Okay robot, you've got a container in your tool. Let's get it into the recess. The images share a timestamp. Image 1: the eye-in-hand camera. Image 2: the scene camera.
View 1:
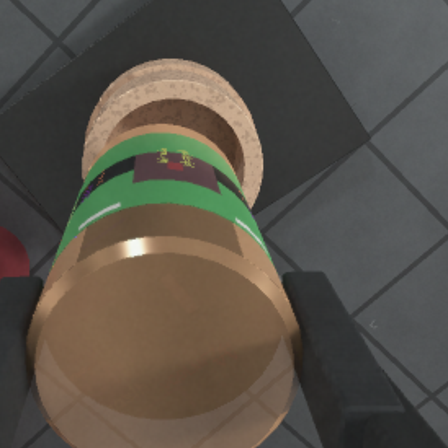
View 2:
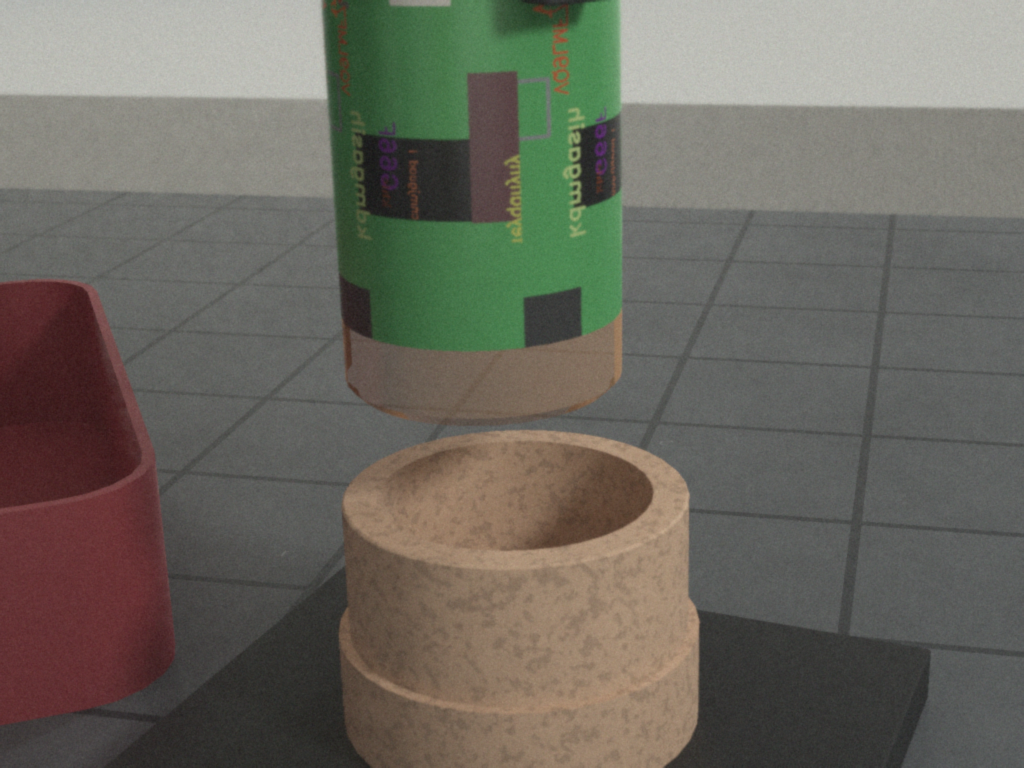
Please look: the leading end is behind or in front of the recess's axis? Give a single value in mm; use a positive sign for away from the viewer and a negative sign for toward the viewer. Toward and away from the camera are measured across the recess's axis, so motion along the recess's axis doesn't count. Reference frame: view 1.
2.9

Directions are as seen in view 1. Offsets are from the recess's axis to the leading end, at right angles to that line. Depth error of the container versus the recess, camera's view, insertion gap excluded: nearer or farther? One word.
farther

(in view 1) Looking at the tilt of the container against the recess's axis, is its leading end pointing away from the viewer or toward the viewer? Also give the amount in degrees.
0°
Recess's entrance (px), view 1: [172, 169]
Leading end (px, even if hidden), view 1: [160, 198]
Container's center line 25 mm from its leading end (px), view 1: [161, 228]
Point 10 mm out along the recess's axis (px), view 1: [173, 178]
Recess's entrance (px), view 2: [515, 491]
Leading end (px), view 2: [484, 381]
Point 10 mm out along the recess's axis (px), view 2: [513, 438]
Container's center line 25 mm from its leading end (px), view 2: [479, 240]
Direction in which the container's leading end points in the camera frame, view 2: [0.03, 0.94, 0.33]
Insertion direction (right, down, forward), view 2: [0.03, 0.94, 0.33]
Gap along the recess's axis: 20.0 mm
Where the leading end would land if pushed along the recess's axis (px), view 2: [487, 487]
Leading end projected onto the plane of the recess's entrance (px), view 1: [160, 178]
